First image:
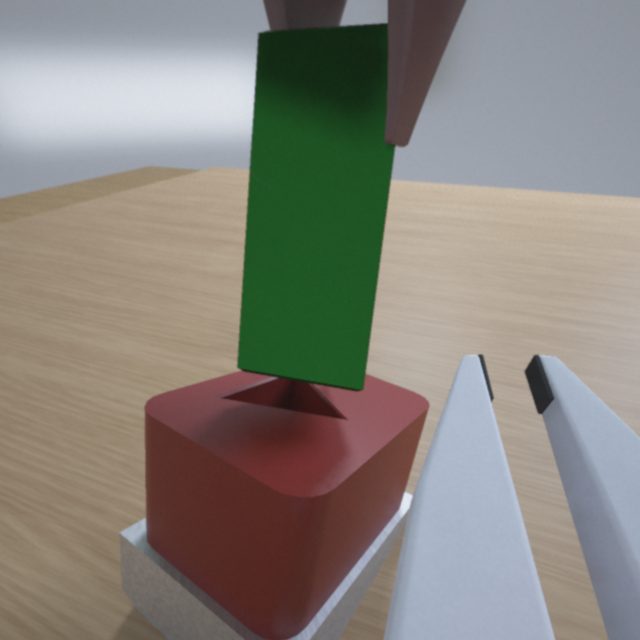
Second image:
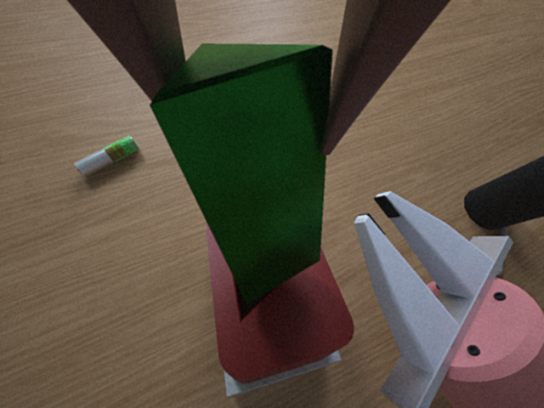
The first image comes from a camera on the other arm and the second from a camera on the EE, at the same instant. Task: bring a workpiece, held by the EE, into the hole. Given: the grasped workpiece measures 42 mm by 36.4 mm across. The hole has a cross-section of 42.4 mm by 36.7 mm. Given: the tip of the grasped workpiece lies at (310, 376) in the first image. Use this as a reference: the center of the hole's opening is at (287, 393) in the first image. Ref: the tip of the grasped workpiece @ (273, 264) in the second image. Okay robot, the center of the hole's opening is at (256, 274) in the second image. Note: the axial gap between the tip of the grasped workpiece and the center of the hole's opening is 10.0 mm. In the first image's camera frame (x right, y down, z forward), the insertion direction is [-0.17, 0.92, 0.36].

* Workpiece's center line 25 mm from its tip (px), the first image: (318, 301)
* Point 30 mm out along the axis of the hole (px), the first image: (298, 311)
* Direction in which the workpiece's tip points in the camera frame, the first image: [-0.11, 0.97, 0.20]
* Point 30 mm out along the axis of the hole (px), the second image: (256, 247)
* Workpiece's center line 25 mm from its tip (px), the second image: (267, 235)
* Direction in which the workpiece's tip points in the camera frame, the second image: [0.11, 0.69, 0.71]
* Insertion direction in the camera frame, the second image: [-0.05, 0.64, 0.77]
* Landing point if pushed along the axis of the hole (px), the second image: (272, 271)
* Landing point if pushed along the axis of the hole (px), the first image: (306, 402)
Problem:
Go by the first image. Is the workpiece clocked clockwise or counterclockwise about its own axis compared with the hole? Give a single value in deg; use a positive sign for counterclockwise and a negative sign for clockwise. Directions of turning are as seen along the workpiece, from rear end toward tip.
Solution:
-15
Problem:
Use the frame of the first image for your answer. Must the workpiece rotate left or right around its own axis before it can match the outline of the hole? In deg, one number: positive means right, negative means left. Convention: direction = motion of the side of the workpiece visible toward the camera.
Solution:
15
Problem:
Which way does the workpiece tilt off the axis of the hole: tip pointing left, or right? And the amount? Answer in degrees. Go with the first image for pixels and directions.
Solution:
3° right
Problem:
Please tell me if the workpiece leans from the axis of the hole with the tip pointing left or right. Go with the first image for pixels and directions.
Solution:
Right
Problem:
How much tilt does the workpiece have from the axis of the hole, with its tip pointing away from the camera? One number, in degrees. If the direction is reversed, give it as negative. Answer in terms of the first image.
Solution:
-10
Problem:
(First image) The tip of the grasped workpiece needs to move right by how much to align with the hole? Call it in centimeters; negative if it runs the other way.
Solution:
-0.70
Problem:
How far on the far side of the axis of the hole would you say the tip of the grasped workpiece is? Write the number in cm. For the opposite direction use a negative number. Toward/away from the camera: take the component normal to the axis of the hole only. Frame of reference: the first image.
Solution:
-0.56
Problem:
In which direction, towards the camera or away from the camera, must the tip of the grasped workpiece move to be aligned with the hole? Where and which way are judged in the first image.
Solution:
Away
